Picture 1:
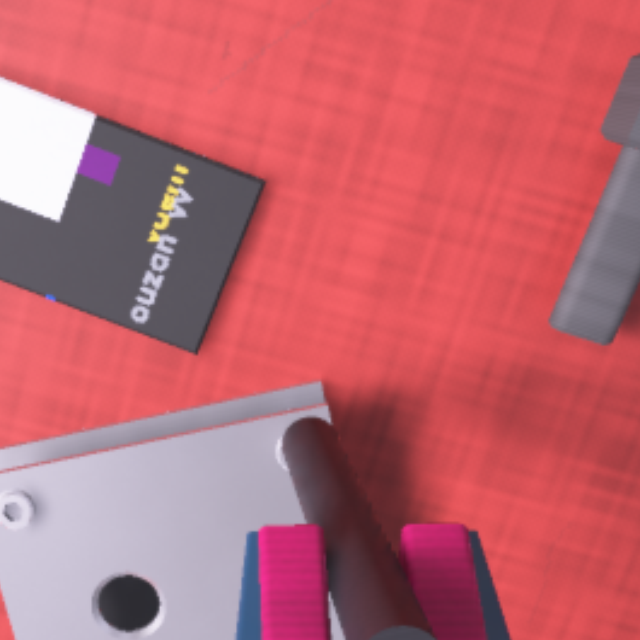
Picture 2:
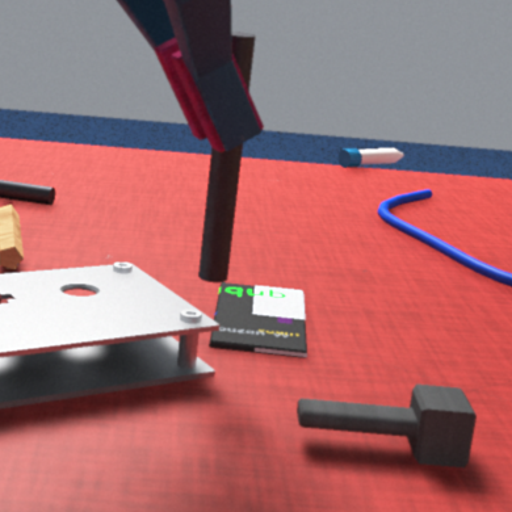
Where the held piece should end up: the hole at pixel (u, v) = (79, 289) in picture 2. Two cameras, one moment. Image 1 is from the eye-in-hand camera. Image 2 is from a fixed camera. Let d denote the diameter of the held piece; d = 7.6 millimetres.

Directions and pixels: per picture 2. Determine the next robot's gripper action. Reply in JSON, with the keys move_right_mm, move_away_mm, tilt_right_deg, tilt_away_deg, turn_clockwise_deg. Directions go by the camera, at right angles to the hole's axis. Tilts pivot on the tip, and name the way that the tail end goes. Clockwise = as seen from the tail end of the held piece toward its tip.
{"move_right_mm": -34.6, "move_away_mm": 16.8, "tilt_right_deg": -1, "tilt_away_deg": 3, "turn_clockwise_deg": 0}
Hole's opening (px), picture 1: (128, 606)
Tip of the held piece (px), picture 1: (310, 444)
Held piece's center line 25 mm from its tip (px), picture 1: (338, 512)
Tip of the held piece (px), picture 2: (212, 277)
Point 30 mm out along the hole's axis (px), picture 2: (85, 182)
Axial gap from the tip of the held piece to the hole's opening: 11.8 mm
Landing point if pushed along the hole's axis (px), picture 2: (208, 320)
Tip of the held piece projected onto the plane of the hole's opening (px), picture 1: (304, 418)
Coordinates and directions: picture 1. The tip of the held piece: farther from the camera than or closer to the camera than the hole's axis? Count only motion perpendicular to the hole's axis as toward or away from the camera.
Closer
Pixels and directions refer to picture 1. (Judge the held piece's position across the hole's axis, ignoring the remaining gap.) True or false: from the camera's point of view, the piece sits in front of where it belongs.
True
